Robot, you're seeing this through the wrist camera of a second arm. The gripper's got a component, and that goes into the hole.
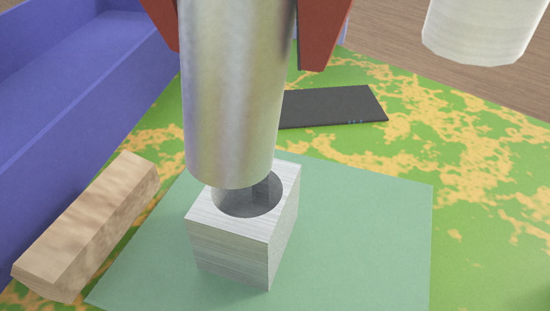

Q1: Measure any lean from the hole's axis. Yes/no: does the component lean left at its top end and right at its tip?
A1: no
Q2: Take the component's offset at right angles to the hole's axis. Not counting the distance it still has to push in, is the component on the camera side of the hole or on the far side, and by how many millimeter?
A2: On the camera side, 9.1 mm.
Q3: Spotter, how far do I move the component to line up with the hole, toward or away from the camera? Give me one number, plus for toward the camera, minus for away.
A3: -9.1 mm
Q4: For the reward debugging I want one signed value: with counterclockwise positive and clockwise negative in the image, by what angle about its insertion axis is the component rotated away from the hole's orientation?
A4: 18.6°
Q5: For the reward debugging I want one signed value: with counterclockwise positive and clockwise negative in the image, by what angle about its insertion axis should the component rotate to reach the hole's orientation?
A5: -18.6°
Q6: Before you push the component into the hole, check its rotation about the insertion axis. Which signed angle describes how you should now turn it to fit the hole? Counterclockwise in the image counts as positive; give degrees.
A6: -18.6°
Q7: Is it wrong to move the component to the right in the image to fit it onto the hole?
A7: No
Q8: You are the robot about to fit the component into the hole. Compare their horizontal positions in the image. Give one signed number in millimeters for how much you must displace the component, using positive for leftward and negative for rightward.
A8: -4.1 mm
